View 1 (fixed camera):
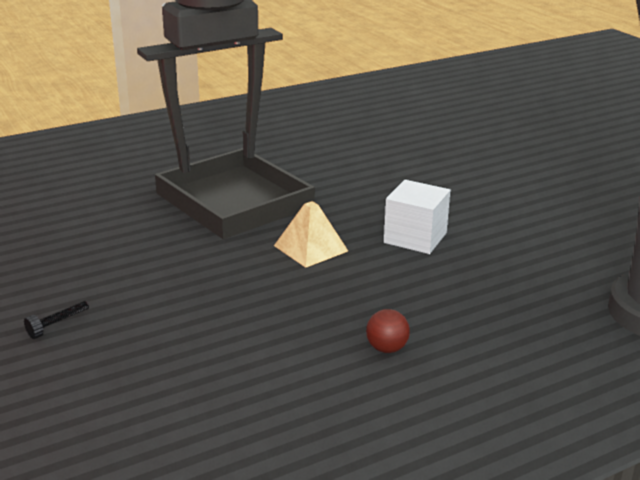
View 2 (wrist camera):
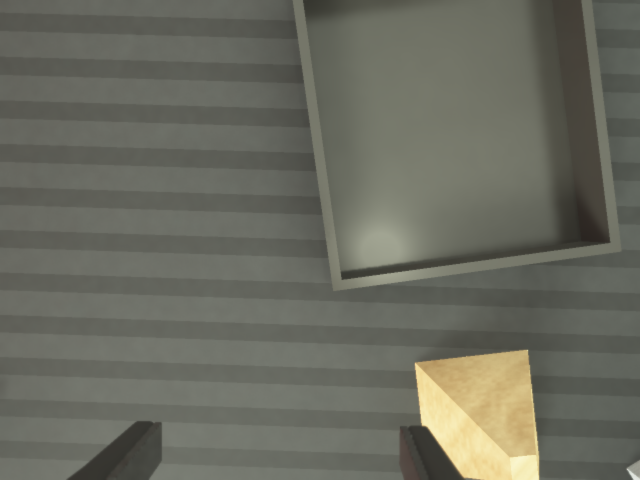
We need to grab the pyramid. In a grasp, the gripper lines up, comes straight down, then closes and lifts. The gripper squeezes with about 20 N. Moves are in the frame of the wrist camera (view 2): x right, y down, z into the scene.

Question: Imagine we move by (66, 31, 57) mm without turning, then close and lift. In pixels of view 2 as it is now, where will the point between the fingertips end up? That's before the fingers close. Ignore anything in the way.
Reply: (474, 457)

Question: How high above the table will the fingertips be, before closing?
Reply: 40 mm

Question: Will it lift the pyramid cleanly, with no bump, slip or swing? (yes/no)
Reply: yes
